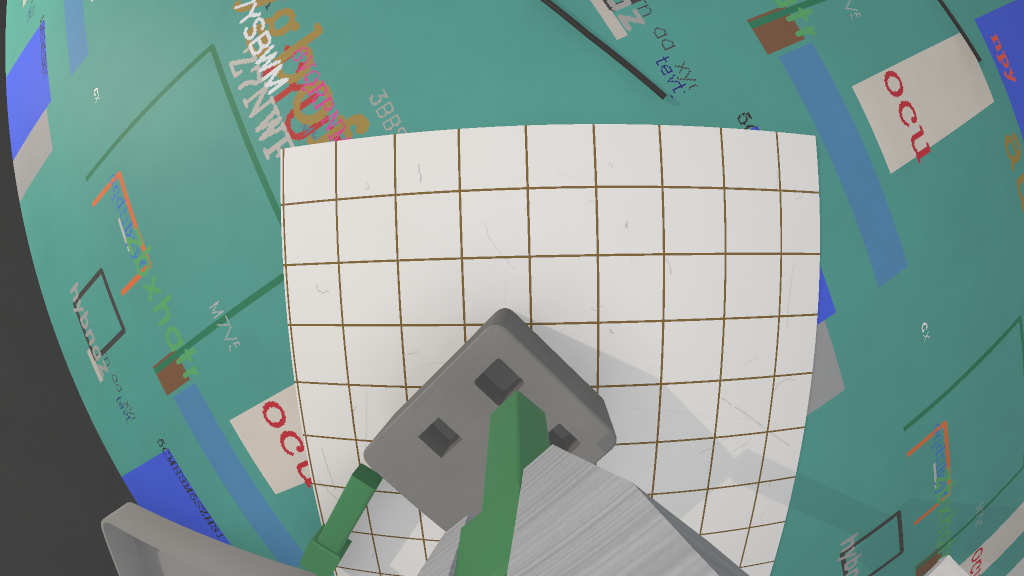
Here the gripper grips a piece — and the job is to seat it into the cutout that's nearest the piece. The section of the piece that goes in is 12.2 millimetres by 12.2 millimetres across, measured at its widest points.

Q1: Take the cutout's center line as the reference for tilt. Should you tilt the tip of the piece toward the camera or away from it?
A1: away

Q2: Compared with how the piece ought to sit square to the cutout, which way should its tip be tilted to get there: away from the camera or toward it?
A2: Away from the camera

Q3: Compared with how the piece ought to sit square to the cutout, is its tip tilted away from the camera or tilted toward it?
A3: Toward it

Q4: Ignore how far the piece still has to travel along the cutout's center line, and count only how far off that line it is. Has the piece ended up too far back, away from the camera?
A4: Yes

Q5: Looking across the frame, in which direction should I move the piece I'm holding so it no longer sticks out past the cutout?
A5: To the left.

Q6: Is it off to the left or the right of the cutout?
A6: right

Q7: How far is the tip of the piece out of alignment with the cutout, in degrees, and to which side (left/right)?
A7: 5.2 degrees, left
